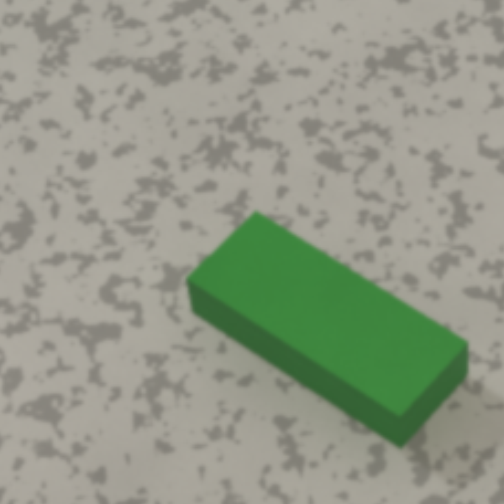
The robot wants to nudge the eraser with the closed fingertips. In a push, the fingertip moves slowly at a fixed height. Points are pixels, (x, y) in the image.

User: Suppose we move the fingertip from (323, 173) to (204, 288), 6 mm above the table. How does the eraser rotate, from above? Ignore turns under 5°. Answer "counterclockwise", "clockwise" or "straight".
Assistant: counterclockwise
